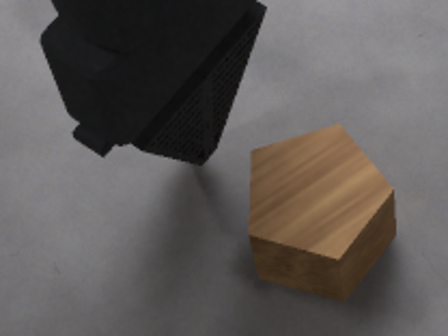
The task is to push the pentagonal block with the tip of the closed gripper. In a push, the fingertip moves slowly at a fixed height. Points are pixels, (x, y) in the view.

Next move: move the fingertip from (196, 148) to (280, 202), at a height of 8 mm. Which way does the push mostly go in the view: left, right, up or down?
right

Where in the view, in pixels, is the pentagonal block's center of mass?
(317, 214)

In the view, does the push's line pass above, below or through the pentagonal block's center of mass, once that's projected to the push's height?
Through it

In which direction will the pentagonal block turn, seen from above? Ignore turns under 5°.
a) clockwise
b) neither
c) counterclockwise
b
